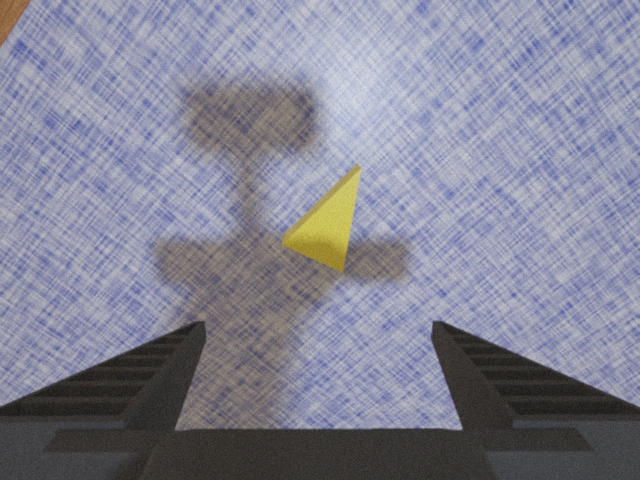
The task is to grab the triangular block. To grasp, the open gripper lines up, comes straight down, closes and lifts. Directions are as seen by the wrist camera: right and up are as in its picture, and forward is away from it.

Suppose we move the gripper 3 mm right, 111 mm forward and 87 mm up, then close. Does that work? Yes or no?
No
